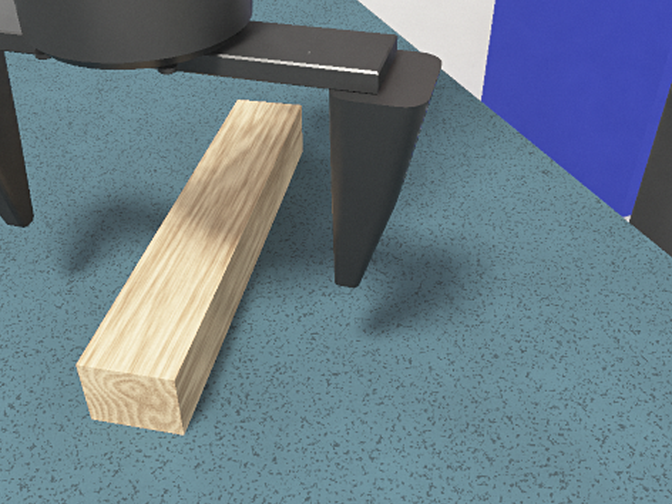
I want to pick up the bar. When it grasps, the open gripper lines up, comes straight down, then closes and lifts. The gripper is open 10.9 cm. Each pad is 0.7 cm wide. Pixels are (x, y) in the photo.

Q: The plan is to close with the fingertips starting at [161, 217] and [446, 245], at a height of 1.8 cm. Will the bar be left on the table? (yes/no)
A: no
